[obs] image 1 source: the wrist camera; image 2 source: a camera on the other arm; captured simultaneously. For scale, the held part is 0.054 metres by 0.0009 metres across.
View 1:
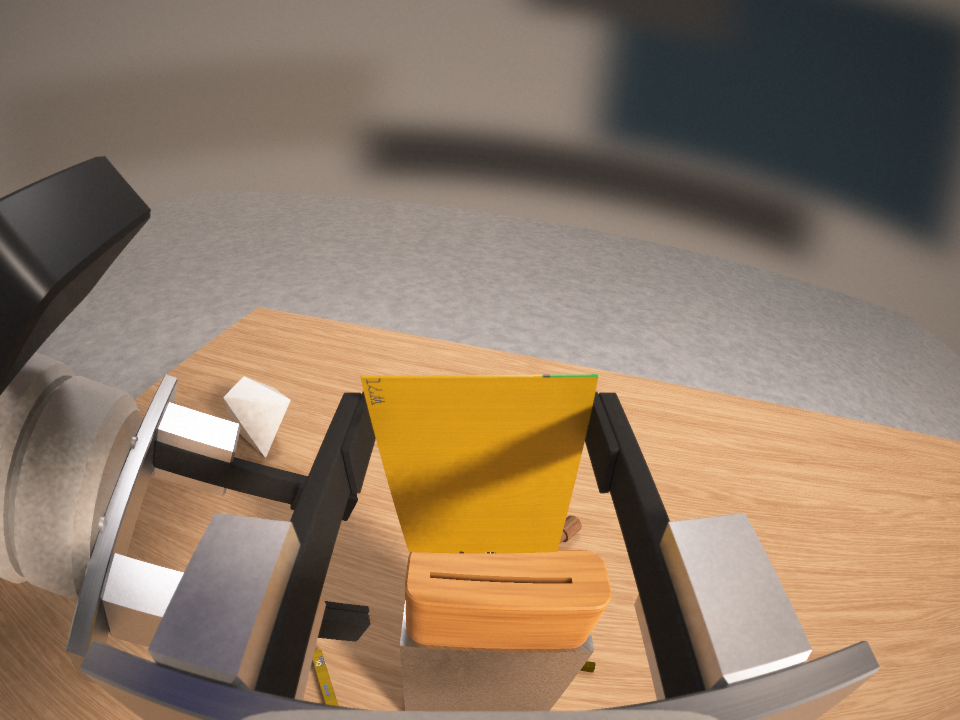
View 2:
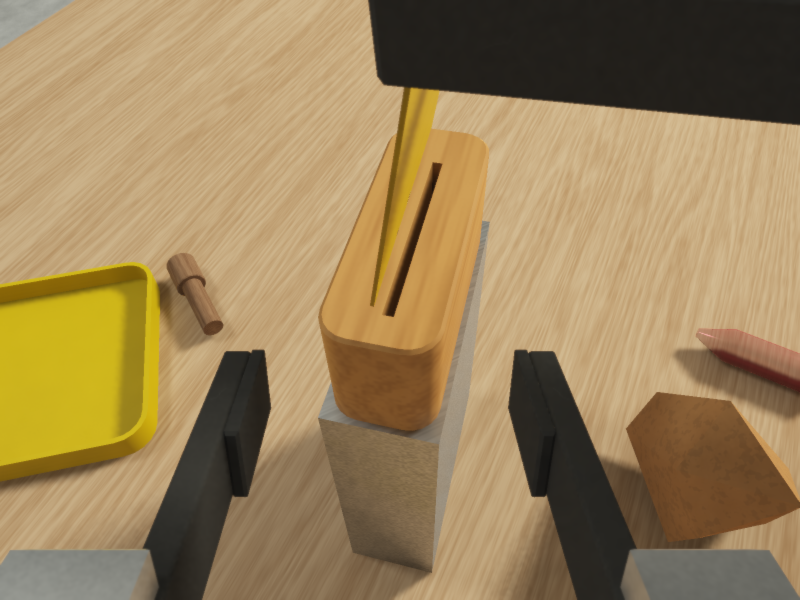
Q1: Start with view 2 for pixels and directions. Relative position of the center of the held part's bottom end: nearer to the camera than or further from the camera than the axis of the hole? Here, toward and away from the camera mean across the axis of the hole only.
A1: nearer

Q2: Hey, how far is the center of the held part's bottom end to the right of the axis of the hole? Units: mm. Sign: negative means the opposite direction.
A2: -2.7

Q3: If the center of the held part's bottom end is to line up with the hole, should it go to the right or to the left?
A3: right

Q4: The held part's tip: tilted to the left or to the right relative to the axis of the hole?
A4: left

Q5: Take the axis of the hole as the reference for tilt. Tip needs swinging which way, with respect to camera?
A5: Toward the camera.

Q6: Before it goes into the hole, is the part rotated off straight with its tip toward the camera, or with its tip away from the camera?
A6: It's rotated with its tip away from the camera.

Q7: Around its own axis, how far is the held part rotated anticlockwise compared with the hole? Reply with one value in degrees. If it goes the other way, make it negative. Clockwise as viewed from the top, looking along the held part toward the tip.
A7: 0.0
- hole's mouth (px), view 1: (502, 579)
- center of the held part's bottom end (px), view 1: (482, 552)
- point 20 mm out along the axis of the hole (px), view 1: (509, 549)
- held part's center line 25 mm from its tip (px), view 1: (482, 518)
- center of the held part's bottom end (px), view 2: (403, 208)
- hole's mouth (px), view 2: (415, 231)
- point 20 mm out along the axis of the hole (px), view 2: (414, 170)
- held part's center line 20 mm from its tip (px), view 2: (415, 146)
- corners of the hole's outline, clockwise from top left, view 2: (432, 162), (442, 163), (393, 317), (381, 315)
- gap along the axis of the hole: 16.5 mm
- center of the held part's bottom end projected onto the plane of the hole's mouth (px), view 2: (404, 257)
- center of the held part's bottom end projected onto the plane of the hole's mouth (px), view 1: (478, 577)

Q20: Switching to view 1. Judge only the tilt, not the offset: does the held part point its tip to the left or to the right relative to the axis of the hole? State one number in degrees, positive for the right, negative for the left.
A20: +4.6
